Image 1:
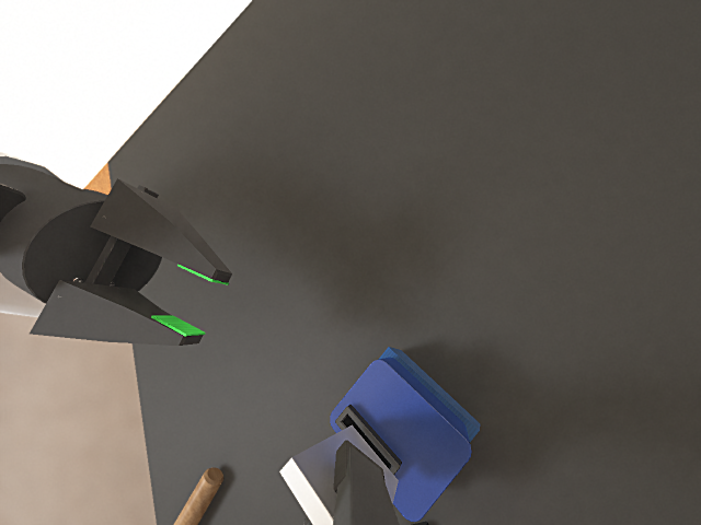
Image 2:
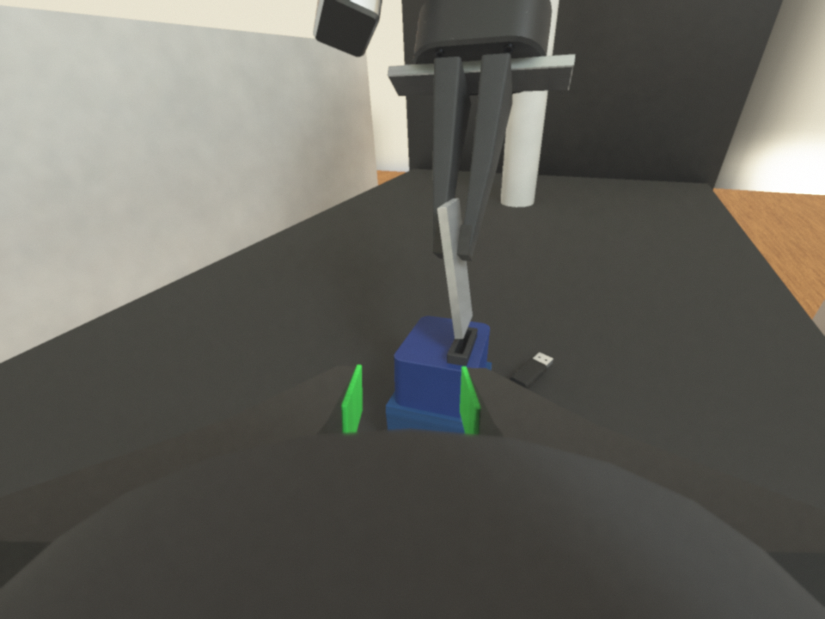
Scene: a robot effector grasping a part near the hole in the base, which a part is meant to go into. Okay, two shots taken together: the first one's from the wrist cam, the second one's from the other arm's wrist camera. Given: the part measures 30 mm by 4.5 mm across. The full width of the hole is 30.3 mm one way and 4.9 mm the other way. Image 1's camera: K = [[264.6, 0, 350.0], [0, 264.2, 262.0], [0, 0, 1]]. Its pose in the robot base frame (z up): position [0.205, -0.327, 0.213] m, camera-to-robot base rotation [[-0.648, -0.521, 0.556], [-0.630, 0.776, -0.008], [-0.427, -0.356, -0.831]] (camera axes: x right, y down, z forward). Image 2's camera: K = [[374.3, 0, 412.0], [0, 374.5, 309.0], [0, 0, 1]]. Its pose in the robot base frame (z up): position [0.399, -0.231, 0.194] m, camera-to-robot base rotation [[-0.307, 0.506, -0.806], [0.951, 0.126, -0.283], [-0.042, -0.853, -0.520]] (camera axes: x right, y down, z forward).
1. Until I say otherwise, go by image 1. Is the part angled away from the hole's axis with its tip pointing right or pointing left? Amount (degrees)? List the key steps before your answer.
Tip at (370,455)
50 mm back along its center line: (343,491)
If it were straight, that would be at (327,517)
The difference has a component of 14.5 px right
At about 3.08 px/mm, that's 14.5 / 3.08 = 4.7 mm
Its back end leans asin(4.7 / 50) = 5° that way, so its tip points left
=> 5° left
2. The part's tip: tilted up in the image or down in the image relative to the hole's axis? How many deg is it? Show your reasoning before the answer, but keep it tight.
Tip at (370,455)
50 mm back along its center line: (343,491)
If it were straight, that would be at (327,517)
The difference has a component of 27.3 px up in the image
At about 3.99 px/mm, that's 27.3 / 3.99 = 6.8 mm
Its back end leans asin(6.8 / 50) = 8° that way, so its tip points down in the image
=> 8° down
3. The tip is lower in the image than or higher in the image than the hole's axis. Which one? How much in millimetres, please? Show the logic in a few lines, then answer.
Tip at (370,455), hole at (365,443)
Gap along the axis ≈ 6.0 mm
Pushed straight in, it lands at (374,450)
Its miss has a component of 6.4 px down in the image
Scale that way ≈ 2.32 px/mm
Offset = 6.4 / 2.32 = 2.8 mm
=> 2.8 mm lower
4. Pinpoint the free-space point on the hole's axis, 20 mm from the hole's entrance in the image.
(352,458)
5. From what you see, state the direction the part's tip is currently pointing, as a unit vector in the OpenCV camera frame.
[0.24, 0.41, 0.88]
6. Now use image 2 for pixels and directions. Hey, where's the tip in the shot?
(464,326)
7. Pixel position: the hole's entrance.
(463,340)
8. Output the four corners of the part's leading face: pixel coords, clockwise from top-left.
(465,316), (472,315), (463,338), (454,338)
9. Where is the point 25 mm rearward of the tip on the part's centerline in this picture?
(459,286)
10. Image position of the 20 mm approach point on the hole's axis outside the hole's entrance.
(465,308)
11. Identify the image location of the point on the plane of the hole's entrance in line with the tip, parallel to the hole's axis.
(463,336)
